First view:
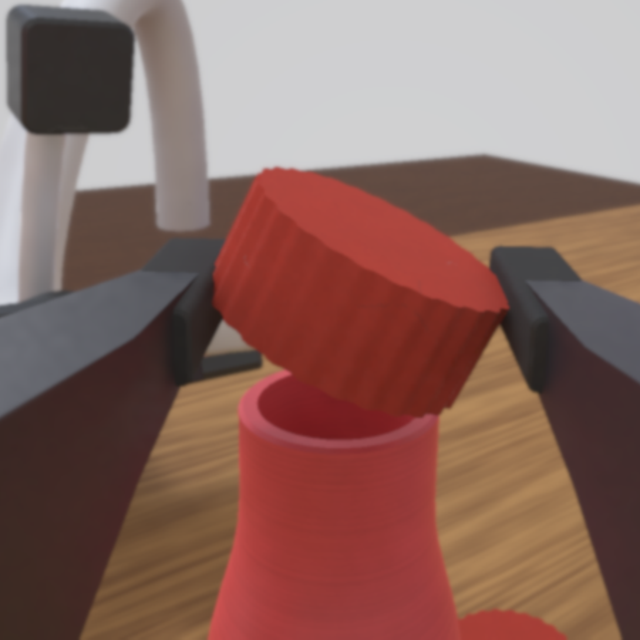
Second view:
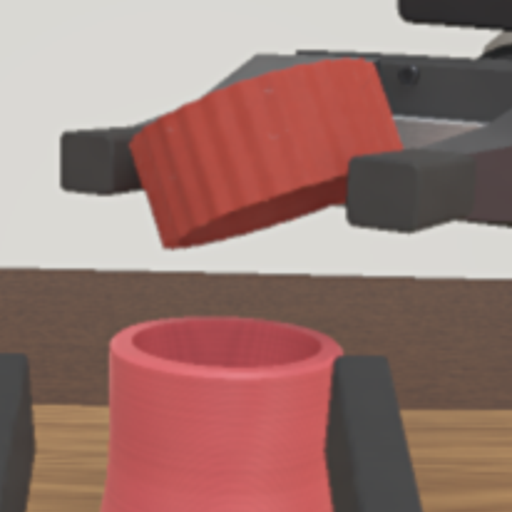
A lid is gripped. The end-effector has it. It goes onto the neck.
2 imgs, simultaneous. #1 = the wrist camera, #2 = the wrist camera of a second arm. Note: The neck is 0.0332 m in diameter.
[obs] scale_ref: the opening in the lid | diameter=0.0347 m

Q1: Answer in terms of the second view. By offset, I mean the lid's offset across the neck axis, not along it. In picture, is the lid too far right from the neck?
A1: Yes
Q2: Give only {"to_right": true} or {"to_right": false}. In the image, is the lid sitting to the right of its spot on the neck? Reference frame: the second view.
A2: {"to_right": true}
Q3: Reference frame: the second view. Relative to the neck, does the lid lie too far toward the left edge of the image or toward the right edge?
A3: It lies too far toward the right edge.
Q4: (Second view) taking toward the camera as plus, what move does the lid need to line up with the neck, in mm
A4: +12.7 mm
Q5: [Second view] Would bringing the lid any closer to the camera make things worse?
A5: No
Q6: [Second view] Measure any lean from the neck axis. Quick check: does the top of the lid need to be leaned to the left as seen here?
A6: No.
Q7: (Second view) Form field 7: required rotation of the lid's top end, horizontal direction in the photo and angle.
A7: Right, 20°
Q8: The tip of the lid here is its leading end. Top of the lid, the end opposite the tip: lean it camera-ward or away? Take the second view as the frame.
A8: Camera-ward
